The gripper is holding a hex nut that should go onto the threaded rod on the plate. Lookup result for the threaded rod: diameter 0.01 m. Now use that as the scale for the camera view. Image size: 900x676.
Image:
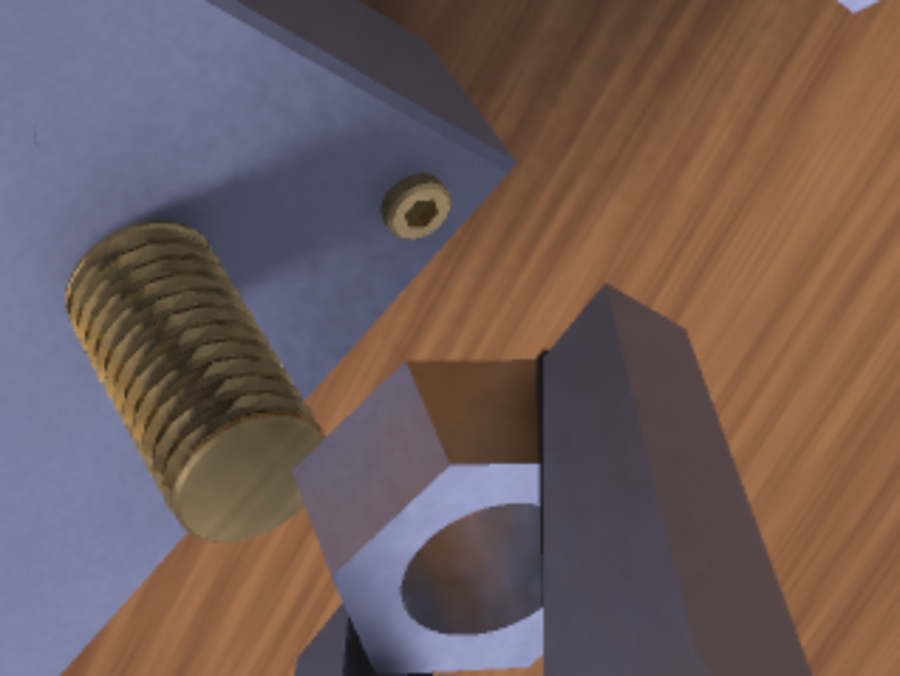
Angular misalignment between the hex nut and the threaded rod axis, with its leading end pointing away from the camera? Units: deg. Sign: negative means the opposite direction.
3

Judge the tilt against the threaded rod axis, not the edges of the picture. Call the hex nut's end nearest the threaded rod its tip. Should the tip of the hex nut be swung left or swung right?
It should be swung left.

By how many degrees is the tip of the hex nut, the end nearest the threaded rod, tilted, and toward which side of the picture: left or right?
7° to the right
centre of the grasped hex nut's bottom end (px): (444,462)
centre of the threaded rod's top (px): (253,482)
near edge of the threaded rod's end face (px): (222,436)
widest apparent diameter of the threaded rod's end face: 168 px
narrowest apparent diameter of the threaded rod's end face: 108 px
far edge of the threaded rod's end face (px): (282,527)
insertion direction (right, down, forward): [-0.43, -0.62, 0.66]
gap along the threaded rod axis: 6 mm
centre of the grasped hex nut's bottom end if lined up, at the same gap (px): (290,547)
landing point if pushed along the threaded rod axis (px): (404,400)
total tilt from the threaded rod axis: 8°
